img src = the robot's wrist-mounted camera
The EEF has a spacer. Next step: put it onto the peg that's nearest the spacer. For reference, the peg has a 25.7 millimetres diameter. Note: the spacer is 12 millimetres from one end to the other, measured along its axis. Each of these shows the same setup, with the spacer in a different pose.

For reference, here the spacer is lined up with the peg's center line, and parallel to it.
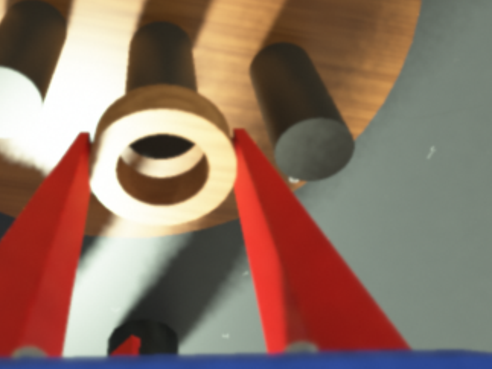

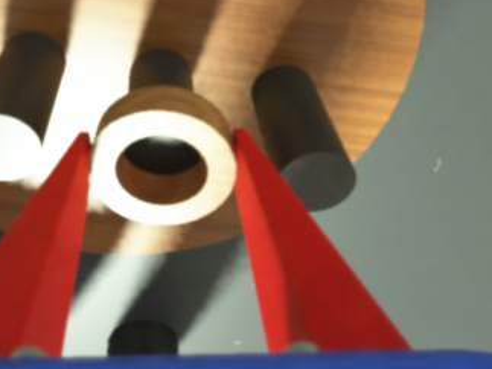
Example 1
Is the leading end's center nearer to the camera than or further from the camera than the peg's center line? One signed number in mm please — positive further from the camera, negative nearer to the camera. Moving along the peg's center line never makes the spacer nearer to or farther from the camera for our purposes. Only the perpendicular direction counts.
-10.8

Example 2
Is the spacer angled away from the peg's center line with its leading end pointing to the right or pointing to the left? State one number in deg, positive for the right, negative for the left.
3.1

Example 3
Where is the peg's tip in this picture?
[161, 166]

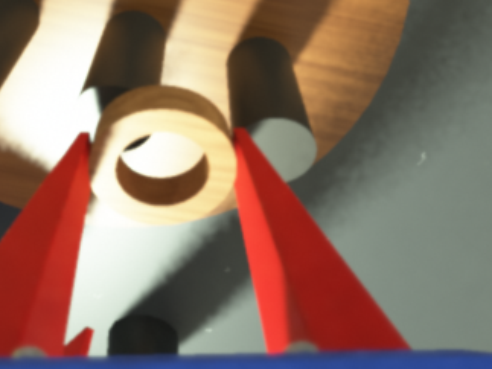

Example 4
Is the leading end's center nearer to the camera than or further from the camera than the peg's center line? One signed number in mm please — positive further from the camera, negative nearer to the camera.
1.8

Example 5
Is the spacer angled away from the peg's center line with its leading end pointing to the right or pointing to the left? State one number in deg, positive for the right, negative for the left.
-4.4

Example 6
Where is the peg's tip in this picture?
[113, 120]

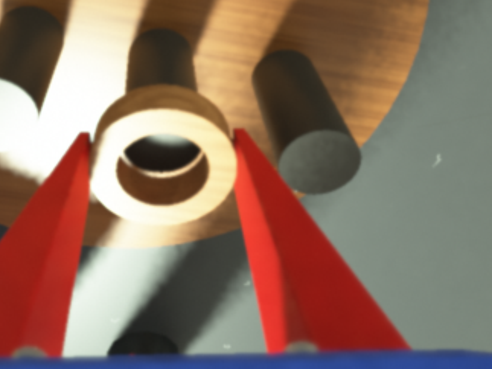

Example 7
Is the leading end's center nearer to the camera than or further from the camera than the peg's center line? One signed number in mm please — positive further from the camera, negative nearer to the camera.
-0.1

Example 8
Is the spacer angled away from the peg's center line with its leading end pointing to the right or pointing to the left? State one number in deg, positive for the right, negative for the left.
-0.2

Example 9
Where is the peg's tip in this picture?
[161, 140]

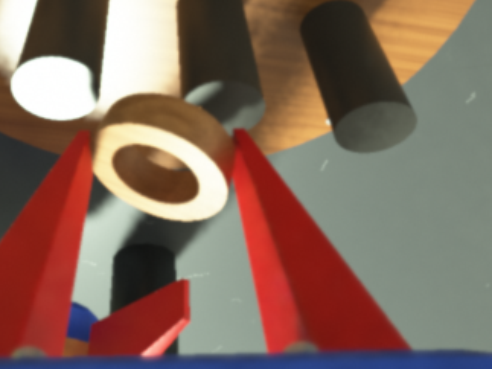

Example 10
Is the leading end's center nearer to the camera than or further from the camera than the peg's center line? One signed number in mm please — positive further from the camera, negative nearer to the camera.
3.3

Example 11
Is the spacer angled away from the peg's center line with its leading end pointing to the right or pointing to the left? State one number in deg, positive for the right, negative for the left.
19.5

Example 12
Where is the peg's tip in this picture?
[223, 110]
